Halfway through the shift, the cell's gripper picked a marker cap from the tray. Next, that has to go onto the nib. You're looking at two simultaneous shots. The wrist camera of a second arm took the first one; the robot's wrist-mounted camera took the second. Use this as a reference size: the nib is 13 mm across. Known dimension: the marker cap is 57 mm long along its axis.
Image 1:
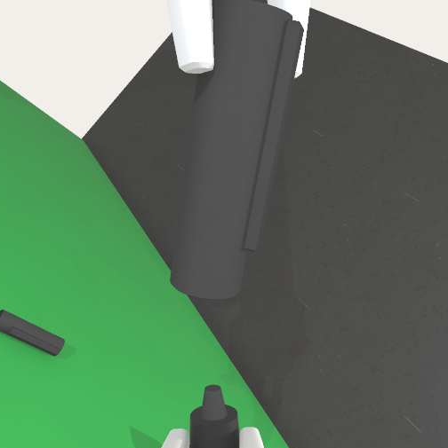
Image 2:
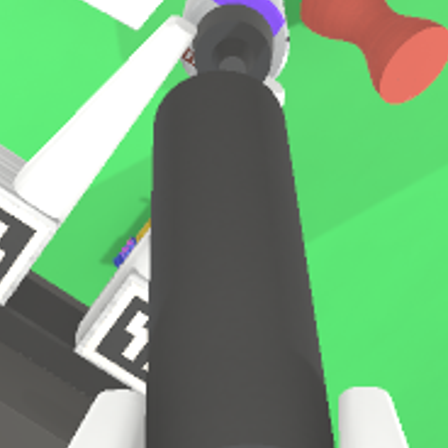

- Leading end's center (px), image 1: (205, 284)
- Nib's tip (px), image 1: (212, 387)
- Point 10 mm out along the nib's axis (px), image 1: (211, 348)
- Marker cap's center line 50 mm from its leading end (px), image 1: (243, 50)
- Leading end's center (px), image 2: (219, 126)
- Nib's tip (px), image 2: (232, 69)
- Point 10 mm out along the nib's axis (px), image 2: (231, 87)
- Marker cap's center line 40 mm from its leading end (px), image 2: (234, 364)
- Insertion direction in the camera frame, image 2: [-0.03, -0.15, 0.99]
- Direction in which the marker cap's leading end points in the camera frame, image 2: [-0.08, -0.43, 0.90]
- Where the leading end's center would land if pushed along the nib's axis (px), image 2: (223, 75)
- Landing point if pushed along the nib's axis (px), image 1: (209, 390)
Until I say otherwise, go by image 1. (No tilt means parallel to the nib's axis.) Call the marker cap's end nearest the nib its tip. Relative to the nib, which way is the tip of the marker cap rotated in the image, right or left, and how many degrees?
Left, 11 degrees
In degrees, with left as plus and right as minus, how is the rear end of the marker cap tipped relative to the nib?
-11°
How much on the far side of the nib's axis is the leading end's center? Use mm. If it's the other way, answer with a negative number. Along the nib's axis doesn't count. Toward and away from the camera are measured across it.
-1.4
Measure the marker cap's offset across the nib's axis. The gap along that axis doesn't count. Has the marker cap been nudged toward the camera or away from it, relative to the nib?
Toward it
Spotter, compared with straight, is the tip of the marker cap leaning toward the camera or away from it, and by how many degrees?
Away from the camera, 13°
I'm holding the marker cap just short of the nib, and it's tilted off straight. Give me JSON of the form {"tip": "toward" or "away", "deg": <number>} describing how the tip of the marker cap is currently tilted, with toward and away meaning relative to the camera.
{"tip": "away", "deg": 13}
